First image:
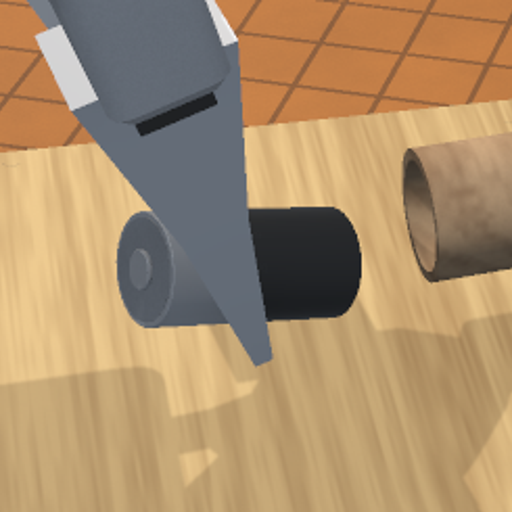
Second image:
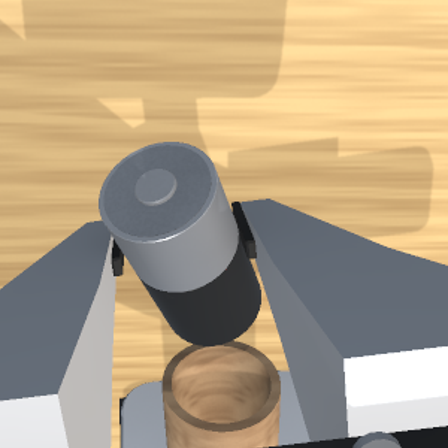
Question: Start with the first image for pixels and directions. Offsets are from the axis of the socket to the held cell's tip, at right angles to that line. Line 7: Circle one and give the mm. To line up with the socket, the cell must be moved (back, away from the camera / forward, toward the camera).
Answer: Forward, toward the camera, 4 mm
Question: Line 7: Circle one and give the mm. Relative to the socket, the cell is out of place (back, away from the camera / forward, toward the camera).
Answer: Back, away from the camera, 4 mm
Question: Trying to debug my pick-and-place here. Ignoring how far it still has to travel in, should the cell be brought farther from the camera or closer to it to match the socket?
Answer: Closer
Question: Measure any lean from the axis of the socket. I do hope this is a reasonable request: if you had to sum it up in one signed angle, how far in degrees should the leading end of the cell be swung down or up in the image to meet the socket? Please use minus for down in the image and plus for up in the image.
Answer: +6°
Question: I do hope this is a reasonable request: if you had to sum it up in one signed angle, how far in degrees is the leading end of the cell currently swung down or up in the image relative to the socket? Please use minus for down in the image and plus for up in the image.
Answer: -6°
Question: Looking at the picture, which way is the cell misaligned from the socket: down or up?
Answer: Down
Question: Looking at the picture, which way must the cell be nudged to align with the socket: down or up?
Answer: Up
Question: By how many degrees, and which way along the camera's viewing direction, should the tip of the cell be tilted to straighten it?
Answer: 23° toward the camera
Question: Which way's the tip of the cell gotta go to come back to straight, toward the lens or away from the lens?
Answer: Toward
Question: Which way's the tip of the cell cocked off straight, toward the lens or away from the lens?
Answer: Away
